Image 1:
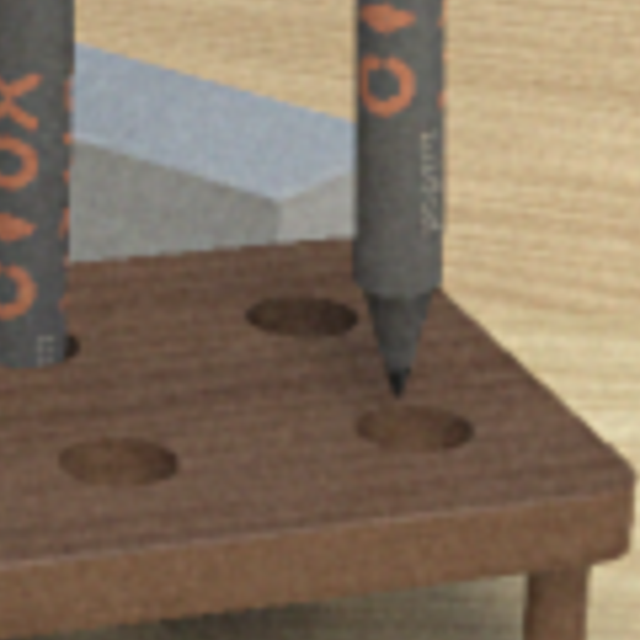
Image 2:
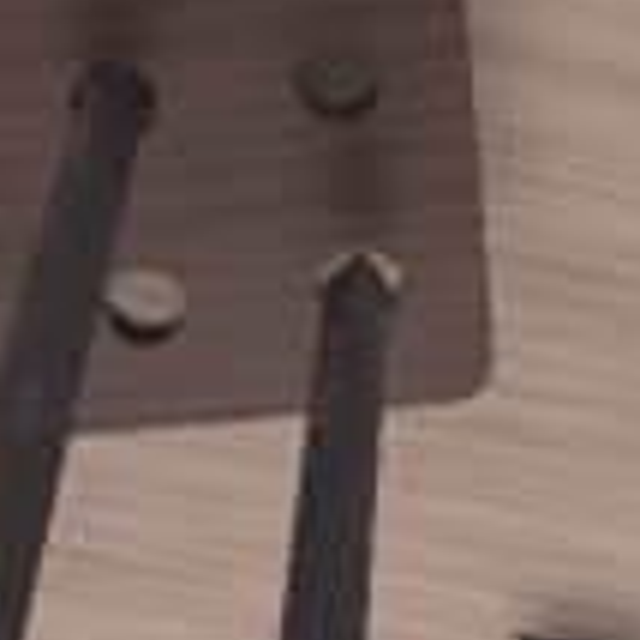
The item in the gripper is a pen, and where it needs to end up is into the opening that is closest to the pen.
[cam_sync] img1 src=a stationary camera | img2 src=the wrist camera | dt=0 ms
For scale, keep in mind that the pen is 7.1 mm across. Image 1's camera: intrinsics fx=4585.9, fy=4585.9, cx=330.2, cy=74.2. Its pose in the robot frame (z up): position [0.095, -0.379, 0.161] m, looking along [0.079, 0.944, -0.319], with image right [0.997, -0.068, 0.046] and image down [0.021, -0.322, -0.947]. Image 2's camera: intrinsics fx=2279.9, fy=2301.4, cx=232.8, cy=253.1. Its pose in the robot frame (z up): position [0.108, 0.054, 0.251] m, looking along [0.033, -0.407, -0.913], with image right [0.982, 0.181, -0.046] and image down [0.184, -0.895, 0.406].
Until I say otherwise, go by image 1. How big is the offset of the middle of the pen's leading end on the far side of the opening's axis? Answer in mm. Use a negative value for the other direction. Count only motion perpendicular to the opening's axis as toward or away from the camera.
+4
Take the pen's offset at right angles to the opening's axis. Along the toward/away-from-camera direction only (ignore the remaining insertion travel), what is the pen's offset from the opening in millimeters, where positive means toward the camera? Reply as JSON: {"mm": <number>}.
{"mm": -4}
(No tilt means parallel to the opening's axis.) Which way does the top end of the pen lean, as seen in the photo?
Left
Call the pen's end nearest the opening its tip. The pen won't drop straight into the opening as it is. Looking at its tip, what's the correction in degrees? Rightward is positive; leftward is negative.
-2°
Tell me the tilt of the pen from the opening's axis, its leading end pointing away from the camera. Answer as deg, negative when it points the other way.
+1
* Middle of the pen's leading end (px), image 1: [397, 395]
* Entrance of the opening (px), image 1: [414, 429]
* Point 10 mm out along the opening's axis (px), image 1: [420, 309]
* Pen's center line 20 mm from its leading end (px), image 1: [399, 157]
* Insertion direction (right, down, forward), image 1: [-0.05, 0.95, 0.32]
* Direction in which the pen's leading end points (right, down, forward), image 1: [0.00, 0.94, 0.33]
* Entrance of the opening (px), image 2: [361, 289]
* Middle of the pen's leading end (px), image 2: [360, 255]
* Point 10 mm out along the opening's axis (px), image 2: [361, 328]
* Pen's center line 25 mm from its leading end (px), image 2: [350, 358]
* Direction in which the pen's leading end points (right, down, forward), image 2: [0.09, -0.40, 0.91]
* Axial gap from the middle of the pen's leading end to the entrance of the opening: 1 mm
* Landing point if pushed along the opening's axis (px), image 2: [360, 251]
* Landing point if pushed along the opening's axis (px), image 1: [396, 407]
